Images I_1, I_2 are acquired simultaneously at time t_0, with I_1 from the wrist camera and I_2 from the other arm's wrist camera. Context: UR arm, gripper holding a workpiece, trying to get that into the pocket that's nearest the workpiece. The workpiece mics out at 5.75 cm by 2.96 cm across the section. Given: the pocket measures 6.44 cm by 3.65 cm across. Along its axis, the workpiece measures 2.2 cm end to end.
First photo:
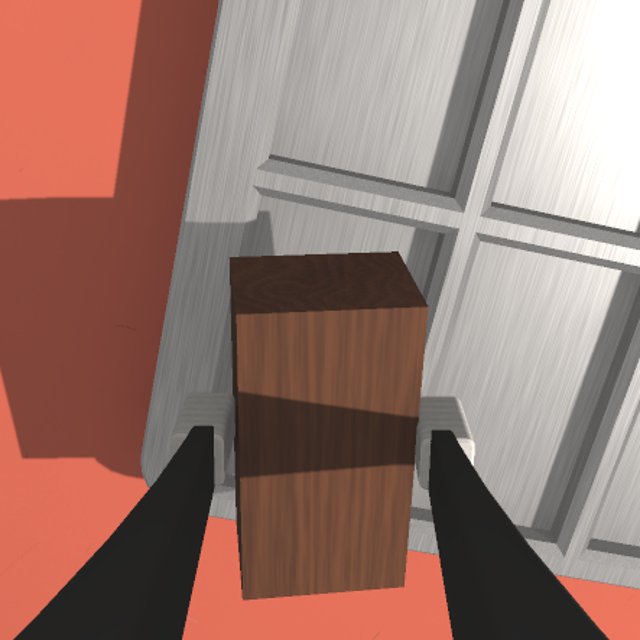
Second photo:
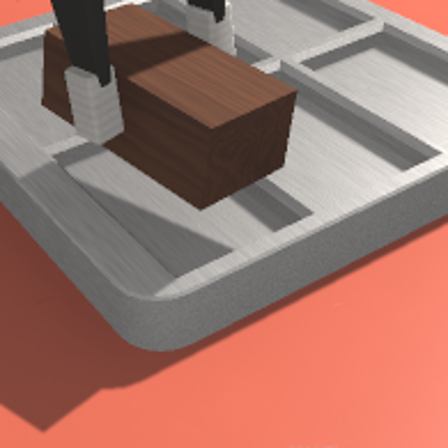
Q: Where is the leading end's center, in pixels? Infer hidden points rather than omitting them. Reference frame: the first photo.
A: [311, 394]

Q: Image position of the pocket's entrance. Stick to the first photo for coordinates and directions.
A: [318, 368]

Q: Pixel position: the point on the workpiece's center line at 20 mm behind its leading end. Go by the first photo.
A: [326, 457]

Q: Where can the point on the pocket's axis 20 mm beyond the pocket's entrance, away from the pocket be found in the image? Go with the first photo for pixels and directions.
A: [321, 413]

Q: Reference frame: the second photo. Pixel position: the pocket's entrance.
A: [168, 179]

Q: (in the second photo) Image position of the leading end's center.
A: [159, 135]

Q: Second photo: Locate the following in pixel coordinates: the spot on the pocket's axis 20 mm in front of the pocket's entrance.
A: [164, 112]

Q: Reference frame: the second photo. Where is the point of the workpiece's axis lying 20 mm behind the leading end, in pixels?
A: [166, 65]

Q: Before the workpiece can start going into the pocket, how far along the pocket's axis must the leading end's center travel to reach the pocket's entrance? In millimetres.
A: 14 mm

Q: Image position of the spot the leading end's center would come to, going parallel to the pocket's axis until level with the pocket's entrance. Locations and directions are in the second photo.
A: [162, 180]

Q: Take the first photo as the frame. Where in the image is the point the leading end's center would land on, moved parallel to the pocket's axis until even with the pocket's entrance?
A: [310, 364]

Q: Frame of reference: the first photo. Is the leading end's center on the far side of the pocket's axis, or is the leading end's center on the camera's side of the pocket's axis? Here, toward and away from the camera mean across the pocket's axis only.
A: Camera's side

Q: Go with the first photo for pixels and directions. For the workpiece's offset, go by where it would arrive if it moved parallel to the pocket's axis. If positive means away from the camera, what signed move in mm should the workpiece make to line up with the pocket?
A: +1 mm

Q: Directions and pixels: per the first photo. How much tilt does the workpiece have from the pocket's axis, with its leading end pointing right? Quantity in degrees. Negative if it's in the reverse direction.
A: -6

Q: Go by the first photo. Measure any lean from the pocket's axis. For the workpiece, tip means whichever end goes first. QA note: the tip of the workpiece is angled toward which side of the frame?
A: Left

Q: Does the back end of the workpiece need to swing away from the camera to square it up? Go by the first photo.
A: No

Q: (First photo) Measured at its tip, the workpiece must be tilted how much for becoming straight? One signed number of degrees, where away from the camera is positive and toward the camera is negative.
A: +7°

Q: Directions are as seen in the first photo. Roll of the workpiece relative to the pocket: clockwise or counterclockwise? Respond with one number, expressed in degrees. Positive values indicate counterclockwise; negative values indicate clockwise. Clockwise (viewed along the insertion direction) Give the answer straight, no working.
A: +12

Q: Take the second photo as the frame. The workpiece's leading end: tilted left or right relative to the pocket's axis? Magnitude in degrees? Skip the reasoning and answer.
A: Left, 9°

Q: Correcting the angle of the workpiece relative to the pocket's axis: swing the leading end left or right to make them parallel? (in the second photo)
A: Right

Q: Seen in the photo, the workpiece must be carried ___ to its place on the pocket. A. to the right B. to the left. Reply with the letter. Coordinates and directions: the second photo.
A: A

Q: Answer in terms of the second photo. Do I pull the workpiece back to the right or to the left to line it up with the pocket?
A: right
